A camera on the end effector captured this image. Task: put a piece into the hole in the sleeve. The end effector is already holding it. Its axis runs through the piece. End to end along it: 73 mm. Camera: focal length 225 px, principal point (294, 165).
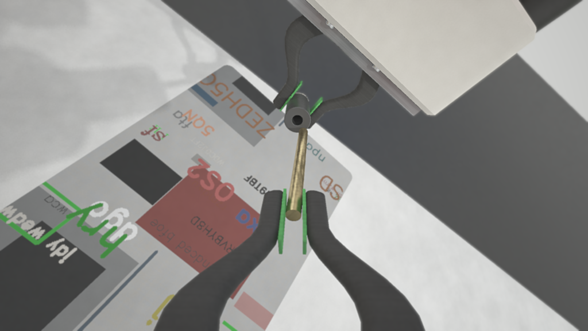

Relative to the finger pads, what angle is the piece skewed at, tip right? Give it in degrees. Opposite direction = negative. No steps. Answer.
3
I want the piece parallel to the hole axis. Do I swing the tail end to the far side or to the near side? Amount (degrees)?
0°
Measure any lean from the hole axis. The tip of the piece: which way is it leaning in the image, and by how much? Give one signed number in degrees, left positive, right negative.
-3°
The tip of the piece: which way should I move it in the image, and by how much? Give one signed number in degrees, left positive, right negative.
3°
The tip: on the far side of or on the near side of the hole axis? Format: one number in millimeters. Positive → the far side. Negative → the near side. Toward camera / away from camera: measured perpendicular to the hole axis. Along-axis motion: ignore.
7.4
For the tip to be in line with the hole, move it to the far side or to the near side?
near side
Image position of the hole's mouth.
(297, 120)
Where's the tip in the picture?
(303, 131)
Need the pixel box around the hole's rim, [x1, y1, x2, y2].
[291, 115, 302, 125]
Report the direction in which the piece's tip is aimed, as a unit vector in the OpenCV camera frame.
[0.08, -0.54, 0.84]
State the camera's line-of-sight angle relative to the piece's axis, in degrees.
24
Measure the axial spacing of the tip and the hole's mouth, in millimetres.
0.3
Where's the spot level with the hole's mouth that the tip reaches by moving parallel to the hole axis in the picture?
(303, 131)
